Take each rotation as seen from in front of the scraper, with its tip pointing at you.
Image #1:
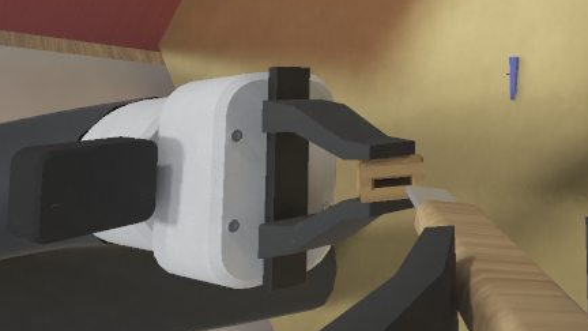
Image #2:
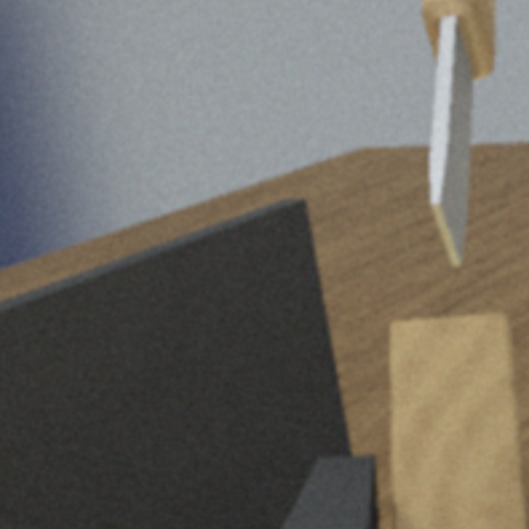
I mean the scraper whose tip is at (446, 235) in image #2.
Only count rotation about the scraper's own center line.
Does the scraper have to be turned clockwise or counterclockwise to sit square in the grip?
clockwise
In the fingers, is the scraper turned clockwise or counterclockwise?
counterclockwise
